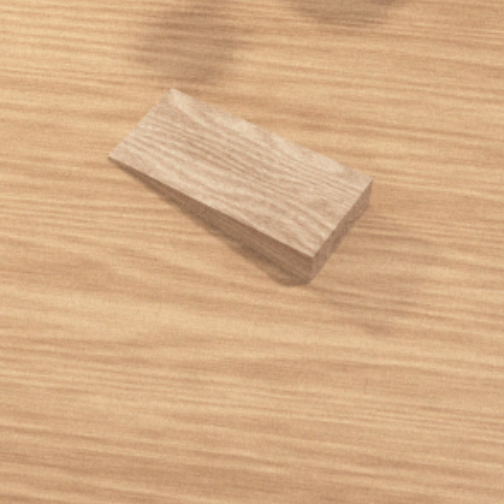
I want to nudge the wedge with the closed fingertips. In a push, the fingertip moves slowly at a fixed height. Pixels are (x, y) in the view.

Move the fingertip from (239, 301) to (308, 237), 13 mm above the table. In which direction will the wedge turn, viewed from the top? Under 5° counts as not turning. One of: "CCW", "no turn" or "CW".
CCW
